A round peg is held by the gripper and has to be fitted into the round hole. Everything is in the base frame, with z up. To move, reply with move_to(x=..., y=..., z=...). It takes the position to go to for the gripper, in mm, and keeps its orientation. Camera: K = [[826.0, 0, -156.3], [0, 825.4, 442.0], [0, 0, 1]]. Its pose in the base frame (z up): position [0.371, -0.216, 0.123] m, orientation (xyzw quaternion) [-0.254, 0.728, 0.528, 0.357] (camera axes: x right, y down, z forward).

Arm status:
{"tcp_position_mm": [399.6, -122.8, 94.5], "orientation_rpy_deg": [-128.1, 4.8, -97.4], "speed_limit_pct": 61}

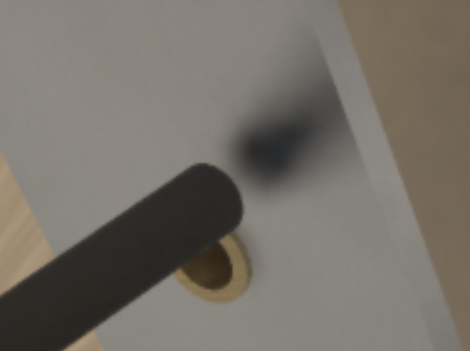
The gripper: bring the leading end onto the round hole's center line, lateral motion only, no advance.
move_to(x=396.6, y=-107.7, z=94.5)

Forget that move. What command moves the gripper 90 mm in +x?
move_to(x=489.6, y=-122.8, z=94.5)
